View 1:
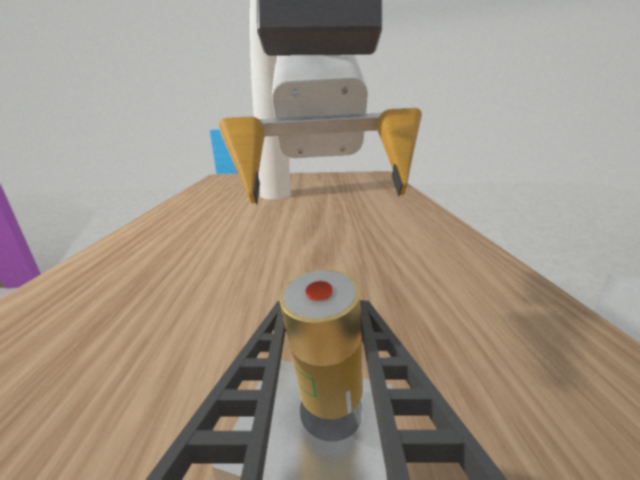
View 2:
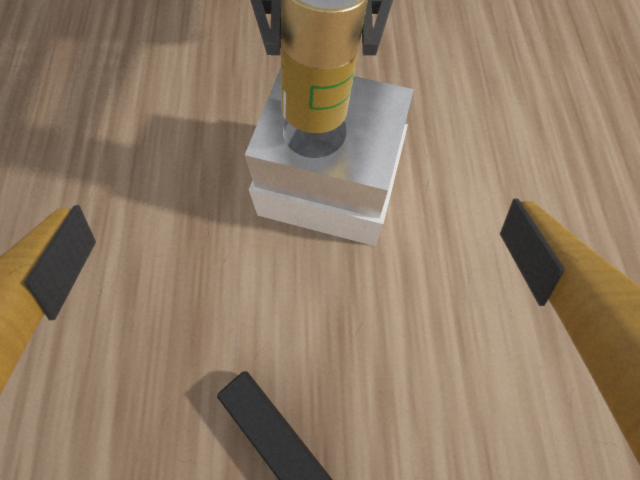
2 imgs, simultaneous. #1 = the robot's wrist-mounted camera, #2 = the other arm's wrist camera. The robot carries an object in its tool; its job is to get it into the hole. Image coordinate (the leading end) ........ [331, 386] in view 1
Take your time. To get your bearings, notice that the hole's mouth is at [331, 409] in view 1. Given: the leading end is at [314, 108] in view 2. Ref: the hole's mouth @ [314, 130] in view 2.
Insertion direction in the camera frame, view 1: [0.01, 0.92, 0.39]
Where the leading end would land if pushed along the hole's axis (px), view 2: [314, 129]
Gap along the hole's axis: 14 mm
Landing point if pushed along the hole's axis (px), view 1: [331, 410]
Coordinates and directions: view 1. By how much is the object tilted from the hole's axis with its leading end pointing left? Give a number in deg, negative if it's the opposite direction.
-4.5
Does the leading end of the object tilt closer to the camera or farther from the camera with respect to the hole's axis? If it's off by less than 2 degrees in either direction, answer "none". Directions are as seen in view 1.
Farther
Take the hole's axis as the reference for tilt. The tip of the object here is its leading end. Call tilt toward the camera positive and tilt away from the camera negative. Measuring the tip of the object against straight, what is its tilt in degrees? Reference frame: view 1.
-6.6°
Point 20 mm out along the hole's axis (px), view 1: [331, 374]
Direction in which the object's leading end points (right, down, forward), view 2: [-0.09, 0.47, 0.88]
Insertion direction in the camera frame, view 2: [-0.01, 0.38, 0.93]
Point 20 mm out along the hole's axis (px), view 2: [313, 98]
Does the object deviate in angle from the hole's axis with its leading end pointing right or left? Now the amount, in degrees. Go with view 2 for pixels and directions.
Left, 4.9 degrees
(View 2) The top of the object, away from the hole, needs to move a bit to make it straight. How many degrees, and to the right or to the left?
4.9° to the left
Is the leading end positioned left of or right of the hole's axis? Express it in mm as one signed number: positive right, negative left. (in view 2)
0
